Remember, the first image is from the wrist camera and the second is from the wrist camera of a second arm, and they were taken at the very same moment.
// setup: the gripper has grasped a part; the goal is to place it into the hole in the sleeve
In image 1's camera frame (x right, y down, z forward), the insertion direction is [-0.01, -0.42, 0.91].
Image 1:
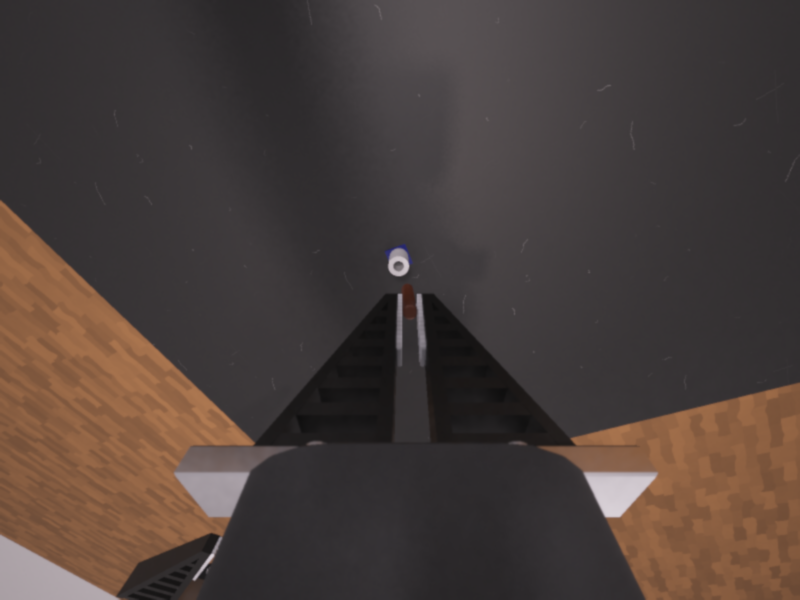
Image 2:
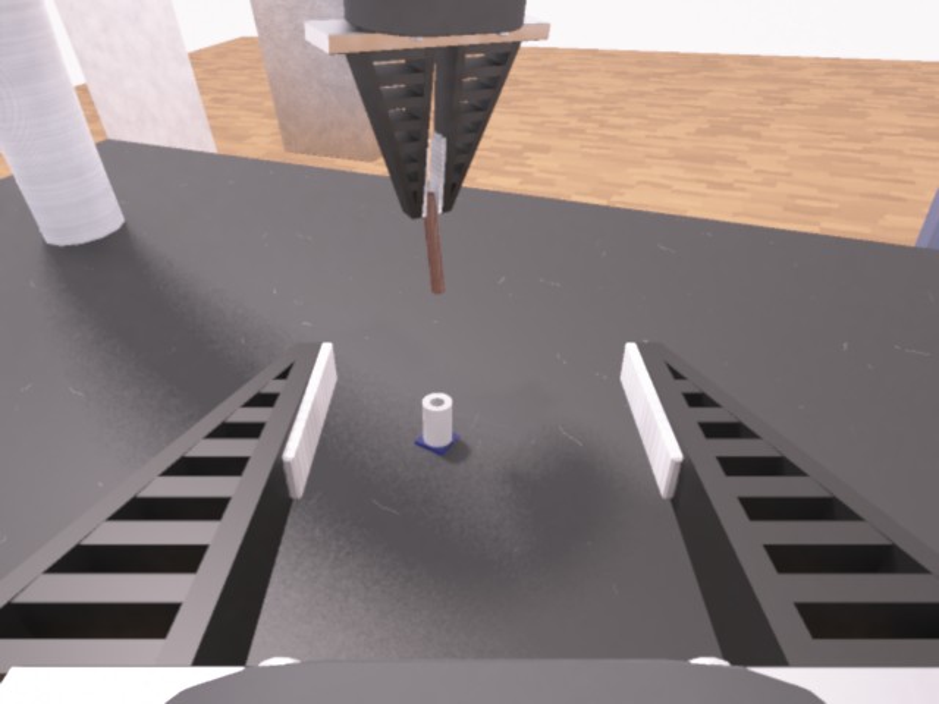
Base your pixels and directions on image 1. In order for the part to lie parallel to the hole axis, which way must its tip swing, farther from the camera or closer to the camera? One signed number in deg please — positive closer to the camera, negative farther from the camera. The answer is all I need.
+10.2
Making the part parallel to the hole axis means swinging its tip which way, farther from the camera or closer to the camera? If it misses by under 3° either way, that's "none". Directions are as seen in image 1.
Closer
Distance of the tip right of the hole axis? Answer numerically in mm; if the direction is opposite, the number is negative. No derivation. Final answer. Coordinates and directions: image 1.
+5.0
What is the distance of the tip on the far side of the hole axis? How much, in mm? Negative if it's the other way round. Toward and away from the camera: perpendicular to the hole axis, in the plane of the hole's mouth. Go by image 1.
-5.0
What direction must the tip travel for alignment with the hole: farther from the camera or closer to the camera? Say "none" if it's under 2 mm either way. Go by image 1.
Farther
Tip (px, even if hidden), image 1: (407, 288)
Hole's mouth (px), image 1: (398, 266)
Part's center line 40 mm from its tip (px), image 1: (409, 310)
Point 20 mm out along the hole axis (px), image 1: (398, 276)
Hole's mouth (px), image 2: (437, 401)
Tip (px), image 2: (438, 292)
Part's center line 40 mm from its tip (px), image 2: (428, 198)
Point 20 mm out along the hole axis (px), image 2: (436, 365)
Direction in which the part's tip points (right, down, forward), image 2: [0.09, 0.92, 0.39]
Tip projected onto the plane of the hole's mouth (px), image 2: (440, 393)
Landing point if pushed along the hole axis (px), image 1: (406, 259)
